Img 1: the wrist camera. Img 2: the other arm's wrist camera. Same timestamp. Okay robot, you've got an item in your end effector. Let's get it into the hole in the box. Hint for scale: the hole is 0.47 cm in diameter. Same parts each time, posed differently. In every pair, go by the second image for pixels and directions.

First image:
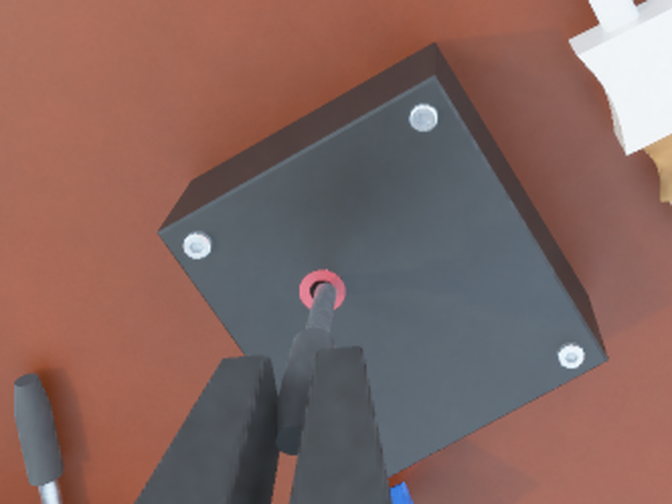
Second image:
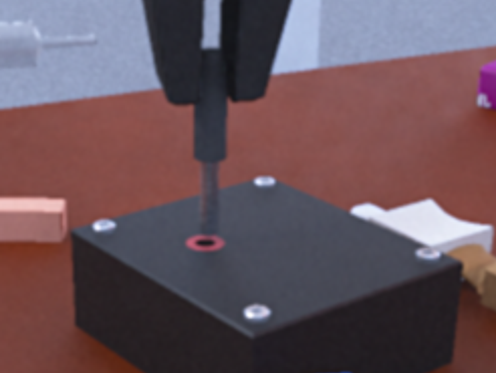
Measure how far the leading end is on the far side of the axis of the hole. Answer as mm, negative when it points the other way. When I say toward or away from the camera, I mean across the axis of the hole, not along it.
1
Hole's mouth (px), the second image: [205, 243]

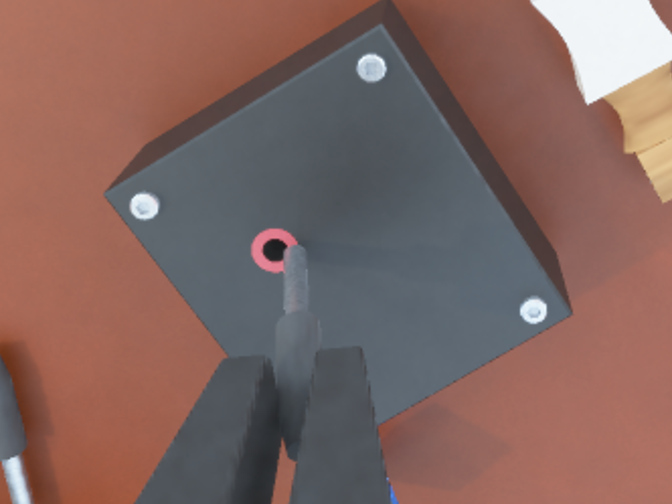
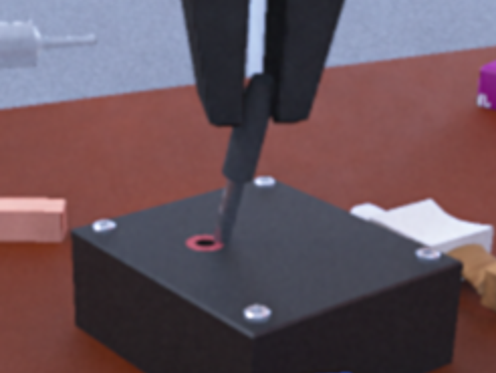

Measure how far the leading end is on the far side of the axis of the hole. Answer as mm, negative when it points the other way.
0
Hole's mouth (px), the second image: [205, 243]

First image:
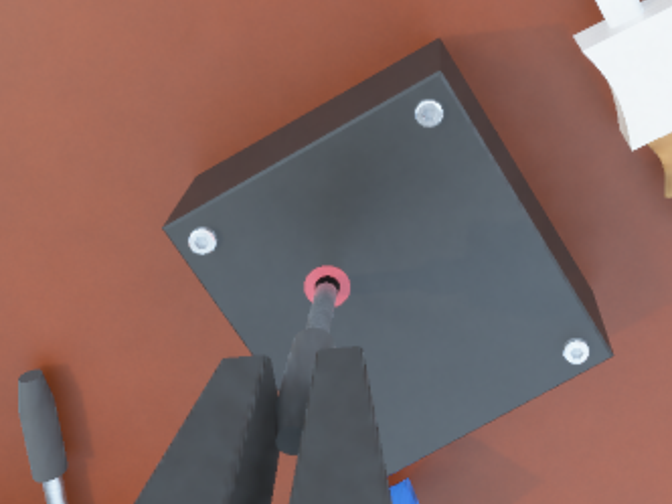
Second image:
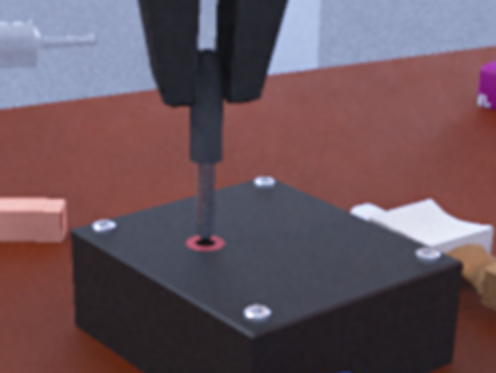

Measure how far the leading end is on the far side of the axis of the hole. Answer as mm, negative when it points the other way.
0
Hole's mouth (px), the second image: [205, 243]

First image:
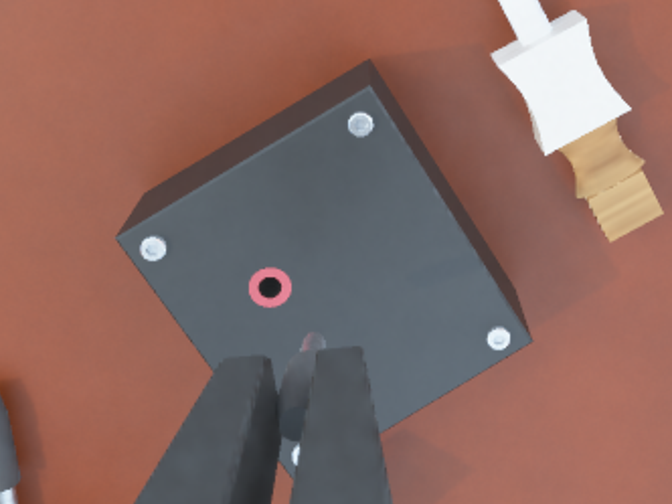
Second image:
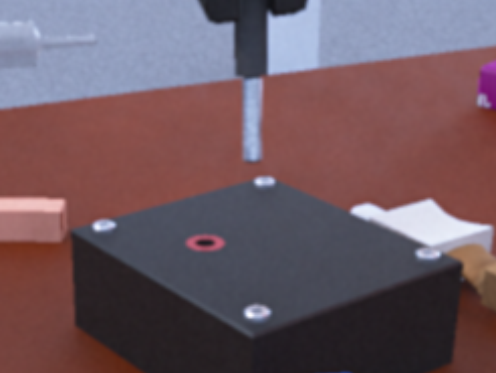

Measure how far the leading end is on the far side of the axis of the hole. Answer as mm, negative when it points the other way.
0
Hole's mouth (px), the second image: [205, 243]

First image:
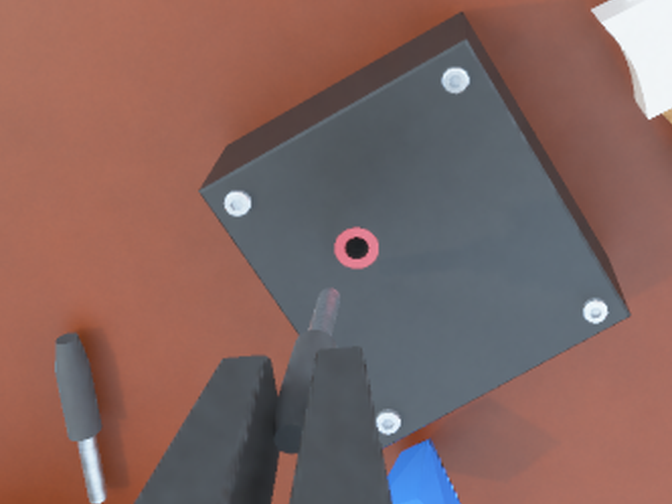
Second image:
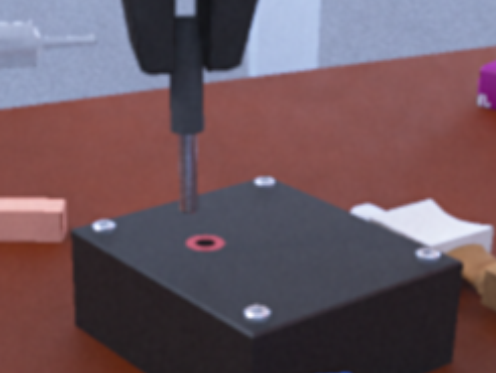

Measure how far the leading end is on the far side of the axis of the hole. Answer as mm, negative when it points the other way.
-5
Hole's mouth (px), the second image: [205, 243]
